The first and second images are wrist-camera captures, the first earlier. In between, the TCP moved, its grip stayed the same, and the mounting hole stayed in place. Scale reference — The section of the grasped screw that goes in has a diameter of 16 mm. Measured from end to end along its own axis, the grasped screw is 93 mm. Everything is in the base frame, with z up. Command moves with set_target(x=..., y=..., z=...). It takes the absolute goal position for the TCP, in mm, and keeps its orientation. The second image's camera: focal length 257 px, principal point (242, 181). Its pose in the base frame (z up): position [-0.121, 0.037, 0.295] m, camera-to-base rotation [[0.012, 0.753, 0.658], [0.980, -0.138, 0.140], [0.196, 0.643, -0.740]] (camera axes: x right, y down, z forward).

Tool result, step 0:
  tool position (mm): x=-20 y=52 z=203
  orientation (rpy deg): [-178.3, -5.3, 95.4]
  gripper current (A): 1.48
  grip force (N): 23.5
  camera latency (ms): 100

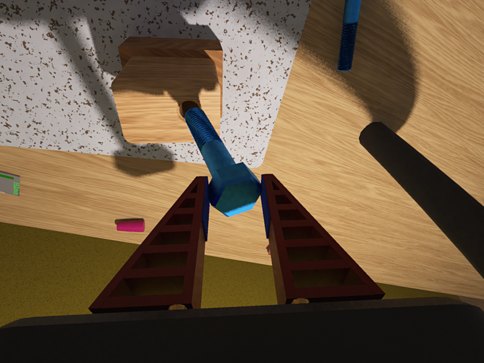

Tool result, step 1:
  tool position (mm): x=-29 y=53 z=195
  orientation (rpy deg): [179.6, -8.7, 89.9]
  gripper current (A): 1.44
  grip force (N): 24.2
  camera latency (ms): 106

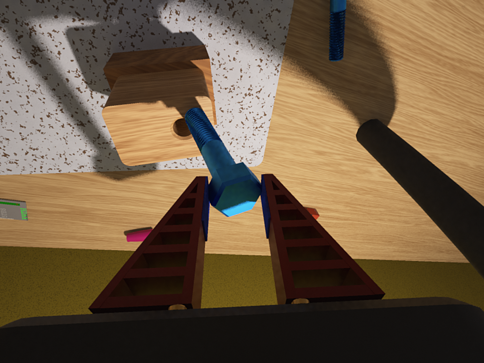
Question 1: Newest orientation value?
[179.6, -8.7, 89.9]

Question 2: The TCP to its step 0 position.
set_target(x=-20, y=52, z=203)

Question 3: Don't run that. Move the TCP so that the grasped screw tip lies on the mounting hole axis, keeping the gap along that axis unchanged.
set_target(x=-19, y=43, z=195)

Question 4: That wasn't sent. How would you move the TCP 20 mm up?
set_target(x=-29, y=53, z=215)
